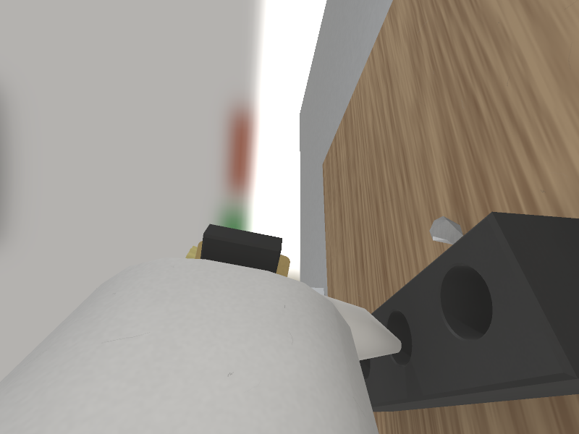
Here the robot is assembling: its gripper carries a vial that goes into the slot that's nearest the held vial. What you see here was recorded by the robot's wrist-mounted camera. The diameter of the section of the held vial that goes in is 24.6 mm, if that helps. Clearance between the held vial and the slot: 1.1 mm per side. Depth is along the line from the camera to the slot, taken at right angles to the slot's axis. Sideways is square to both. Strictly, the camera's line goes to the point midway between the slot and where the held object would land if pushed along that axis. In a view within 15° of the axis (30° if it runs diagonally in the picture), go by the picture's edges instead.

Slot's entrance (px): [397, 337]
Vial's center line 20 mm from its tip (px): [361, 334]
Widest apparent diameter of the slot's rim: 56 px
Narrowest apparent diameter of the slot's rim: 24 px
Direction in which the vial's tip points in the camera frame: [0.93, 0.34, 0.15]
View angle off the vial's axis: 56.1°
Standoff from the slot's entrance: 4.0 mm
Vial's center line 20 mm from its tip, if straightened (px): [358, 345]
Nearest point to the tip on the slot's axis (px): [390, 337]
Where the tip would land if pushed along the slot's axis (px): [405, 346]
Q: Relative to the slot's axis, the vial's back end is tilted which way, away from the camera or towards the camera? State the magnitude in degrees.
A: Towards, 8.1°
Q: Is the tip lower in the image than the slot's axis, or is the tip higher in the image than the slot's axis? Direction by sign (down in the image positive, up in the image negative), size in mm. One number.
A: 4.2
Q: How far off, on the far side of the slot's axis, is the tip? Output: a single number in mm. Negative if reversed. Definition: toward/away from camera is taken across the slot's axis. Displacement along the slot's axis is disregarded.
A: -7.1
